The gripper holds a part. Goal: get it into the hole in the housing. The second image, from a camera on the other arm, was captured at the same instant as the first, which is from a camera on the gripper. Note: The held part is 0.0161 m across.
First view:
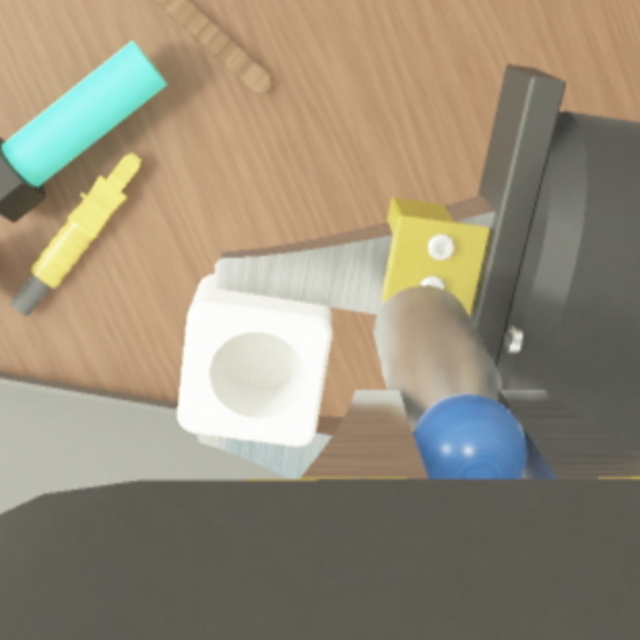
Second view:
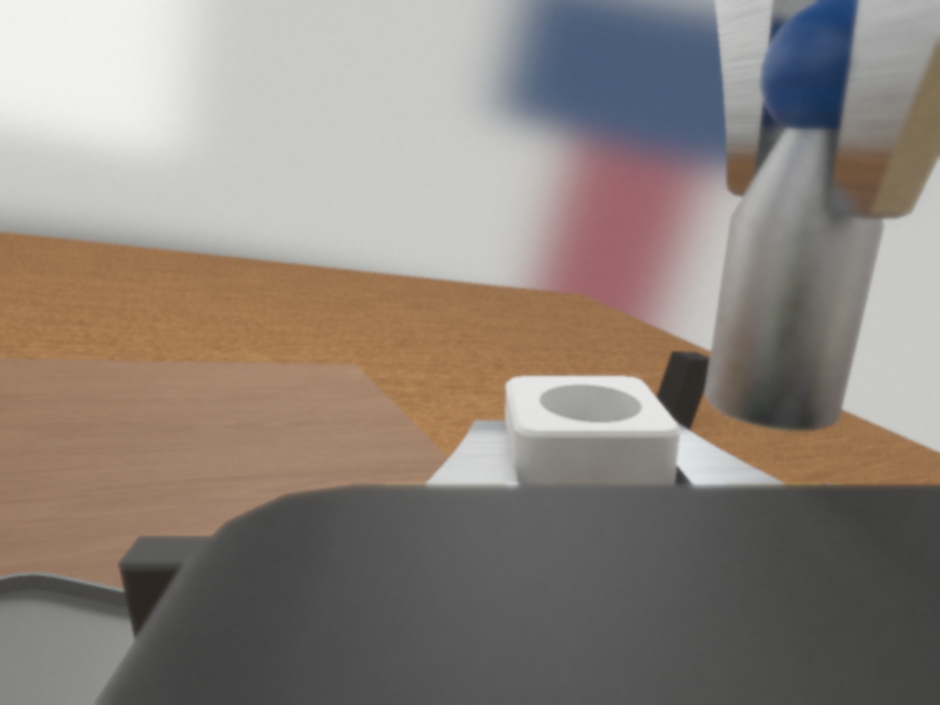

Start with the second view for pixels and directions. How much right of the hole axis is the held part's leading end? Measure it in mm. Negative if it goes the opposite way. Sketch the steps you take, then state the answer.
Leading end at (769, 405), hole at (589, 402)
Gap along the axis ≈ 10.4 mm
Pushed straight in, it lands at (757, 475)
Its miss has a component of 172.3 px right
Scale that way ≈ 6.72 px/mm
Offset = 172.3 / 6.72 = 25.6 mm
=> 25.6
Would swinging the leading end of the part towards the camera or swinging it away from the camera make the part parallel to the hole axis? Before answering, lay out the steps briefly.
If it were straight, the part would be seen about 70° from end-on
It's seen about 68° from end-on
Its tail end leans 70 - 68 = 2° towards the camera, so its leading end points away from the camera
=> Towards
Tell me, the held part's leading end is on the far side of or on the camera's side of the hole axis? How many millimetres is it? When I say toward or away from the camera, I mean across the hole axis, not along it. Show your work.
The second view: leading end at (769, 405), hole at (589, 402)
The first view: leading end at (421, 329), hole at (256, 375)
Let g be the gap along the axis, d the offset away from the second view's camera, and s the offset to the right in the second view
s ≈ 25.6 mm
In the second view it looks 1.5 mm out along the axis: 0.93 g + 0.37 d - 0.04 s = 1.5
In the first view it looks 26.2 mm across the axis (right is positive): -0.95 d + 0.32 s = 26.2
Solving: g = 10.3 mm, d = -19.0 mm
=> Camera's side, 19.0 mm
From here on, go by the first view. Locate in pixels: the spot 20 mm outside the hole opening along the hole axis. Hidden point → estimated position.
(248, 427)
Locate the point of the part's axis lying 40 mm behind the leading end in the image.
(467, 448)
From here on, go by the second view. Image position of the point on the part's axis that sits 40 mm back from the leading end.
(831, 75)
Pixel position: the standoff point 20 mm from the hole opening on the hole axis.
(597, 291)
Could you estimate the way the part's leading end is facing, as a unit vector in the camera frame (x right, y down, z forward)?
[-0.01, 0.94, 0.34]
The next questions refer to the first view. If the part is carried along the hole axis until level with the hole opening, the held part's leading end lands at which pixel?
(415, 307)
